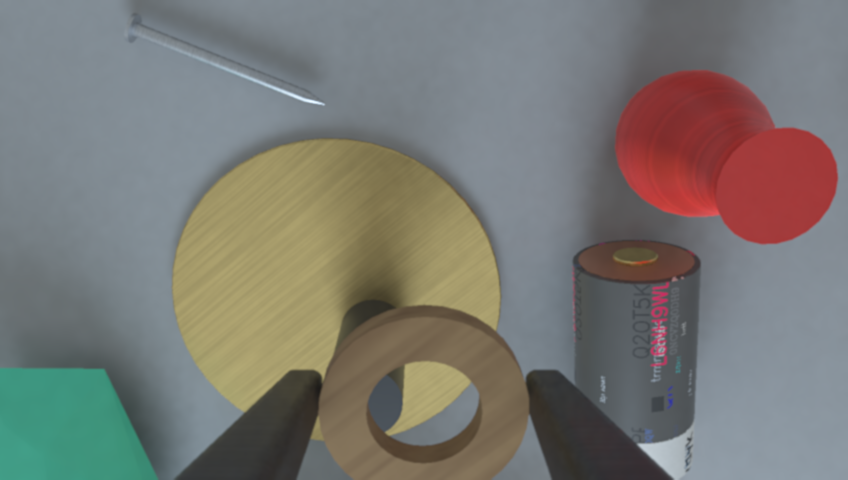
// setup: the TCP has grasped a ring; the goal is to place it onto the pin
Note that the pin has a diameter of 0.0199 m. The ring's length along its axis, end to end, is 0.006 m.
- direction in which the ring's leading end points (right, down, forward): [-0.03, -0.31, 0.95]
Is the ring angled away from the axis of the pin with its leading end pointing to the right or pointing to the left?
left
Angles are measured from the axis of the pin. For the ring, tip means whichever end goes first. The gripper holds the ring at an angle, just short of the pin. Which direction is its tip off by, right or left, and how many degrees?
Left, 2 degrees
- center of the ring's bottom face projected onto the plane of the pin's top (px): (423, 314)
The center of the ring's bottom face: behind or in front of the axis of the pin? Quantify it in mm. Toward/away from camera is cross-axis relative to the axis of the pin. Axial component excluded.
in front, 25.2 mm
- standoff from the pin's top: 36.4 mm
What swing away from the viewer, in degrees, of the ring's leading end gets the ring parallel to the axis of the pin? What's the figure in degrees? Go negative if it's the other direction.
-1
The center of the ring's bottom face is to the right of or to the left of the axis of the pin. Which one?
right
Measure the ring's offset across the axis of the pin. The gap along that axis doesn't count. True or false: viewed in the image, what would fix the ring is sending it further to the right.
False
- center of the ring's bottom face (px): (423, 397)
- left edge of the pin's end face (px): (322, 399)
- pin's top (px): (362, 403)
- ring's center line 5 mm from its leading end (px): (424, 412)
